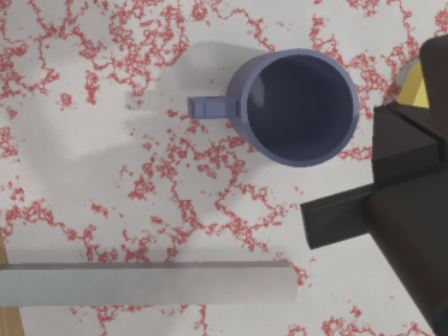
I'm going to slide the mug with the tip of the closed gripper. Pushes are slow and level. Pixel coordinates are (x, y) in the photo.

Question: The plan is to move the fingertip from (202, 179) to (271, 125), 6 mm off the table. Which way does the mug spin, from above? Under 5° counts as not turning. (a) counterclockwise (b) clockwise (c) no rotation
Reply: a
